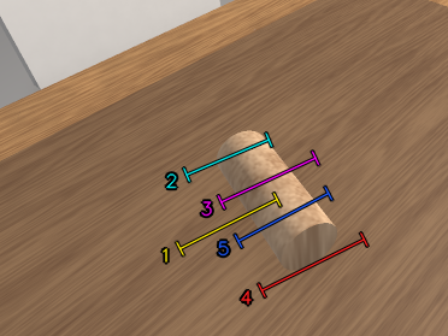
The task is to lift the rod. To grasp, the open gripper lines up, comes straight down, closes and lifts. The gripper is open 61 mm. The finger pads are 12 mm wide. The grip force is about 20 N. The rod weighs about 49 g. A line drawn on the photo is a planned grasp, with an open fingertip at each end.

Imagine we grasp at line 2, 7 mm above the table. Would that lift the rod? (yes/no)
no
